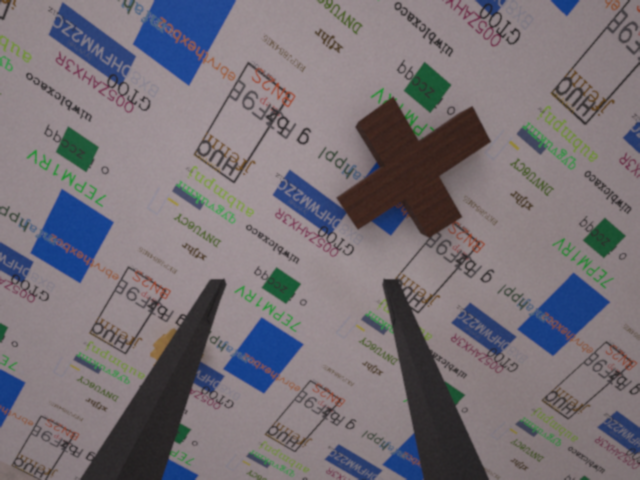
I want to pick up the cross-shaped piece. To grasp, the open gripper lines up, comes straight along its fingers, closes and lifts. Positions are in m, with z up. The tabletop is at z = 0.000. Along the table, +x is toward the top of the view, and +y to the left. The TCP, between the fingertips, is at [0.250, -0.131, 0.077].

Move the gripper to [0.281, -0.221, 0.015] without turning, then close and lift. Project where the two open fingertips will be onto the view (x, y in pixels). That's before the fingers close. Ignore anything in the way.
[369, 213] and [484, 213]

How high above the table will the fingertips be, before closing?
0.015 m

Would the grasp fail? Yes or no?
Yes

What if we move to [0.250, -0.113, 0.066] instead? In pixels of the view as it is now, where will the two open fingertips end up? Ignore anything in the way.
[202, 274] and [348, 274]

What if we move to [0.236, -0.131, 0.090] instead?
[218, 316] and [387, 316]
